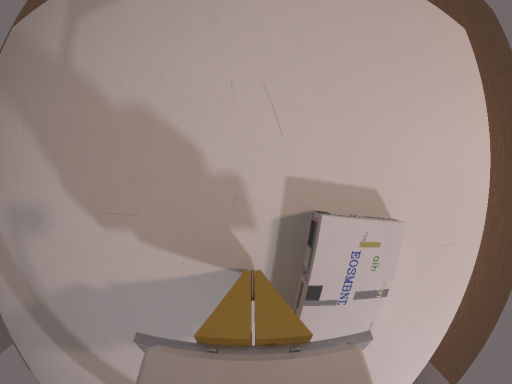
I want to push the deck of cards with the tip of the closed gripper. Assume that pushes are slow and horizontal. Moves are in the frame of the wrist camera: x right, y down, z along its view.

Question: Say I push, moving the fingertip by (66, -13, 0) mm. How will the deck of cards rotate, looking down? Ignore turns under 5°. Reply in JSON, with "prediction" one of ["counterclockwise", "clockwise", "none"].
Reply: {"prediction": "clockwise"}
